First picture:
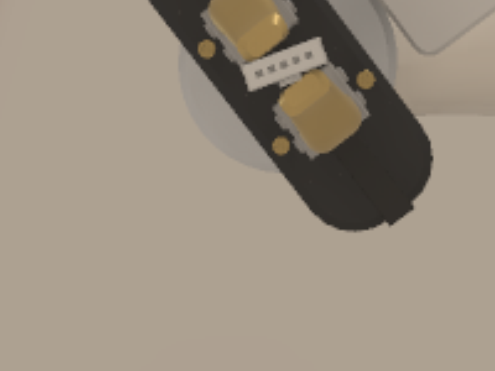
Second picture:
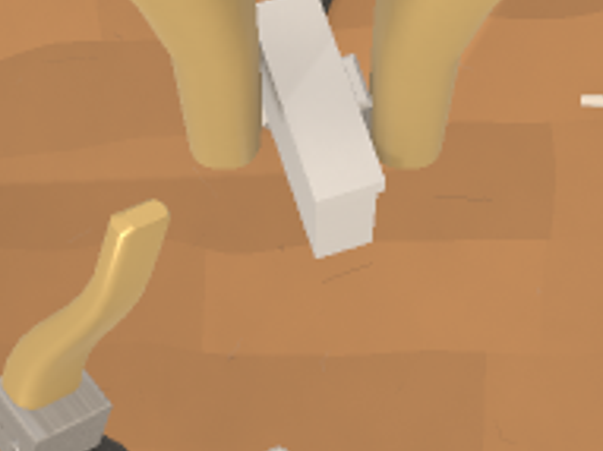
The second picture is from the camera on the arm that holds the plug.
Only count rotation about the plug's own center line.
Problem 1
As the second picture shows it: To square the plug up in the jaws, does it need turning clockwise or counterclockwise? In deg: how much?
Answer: 18° clockwise
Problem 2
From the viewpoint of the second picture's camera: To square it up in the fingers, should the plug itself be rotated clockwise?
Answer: Yes
